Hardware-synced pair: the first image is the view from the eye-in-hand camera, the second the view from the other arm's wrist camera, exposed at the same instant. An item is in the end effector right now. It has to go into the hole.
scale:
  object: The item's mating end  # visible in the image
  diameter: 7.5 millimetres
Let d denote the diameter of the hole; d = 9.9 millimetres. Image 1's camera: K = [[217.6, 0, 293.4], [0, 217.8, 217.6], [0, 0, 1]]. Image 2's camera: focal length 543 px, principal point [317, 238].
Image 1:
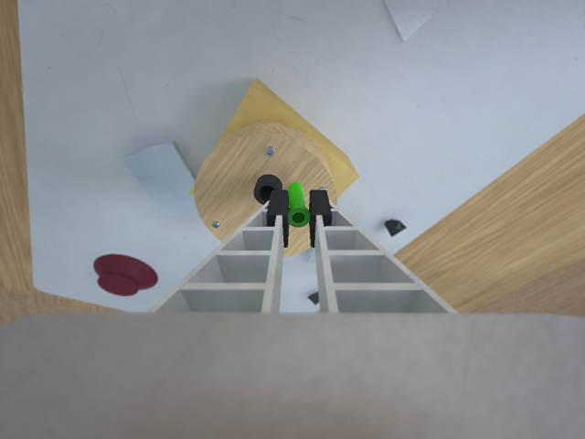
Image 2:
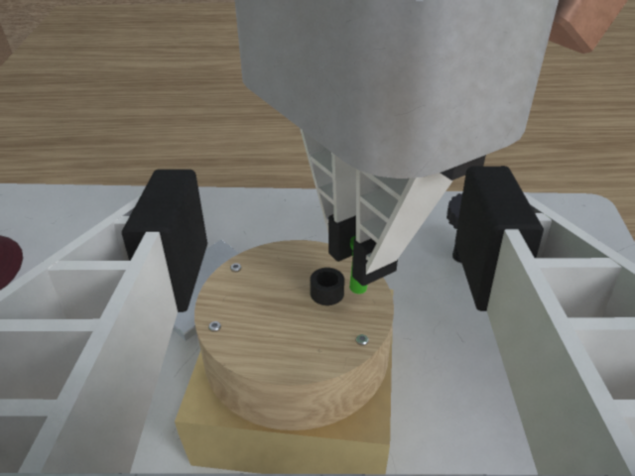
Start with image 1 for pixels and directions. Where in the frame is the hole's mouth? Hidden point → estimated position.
[267, 194]
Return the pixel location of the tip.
[295, 188]
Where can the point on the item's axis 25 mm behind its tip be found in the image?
[298, 216]
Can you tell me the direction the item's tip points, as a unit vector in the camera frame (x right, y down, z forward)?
[-0.05, -0.58, 0.81]
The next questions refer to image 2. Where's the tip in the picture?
[358, 287]
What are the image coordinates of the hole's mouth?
[327, 278]
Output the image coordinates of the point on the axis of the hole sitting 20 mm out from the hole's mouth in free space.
[327, 243]
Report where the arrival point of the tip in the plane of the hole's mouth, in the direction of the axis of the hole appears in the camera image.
[357, 294]
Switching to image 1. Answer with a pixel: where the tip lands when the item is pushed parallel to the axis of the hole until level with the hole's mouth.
[295, 185]
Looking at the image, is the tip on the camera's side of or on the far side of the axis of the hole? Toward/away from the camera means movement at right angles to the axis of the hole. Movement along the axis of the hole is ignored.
camera's side
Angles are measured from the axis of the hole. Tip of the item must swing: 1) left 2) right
2
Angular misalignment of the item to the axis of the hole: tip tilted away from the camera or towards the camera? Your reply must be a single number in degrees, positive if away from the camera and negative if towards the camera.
1
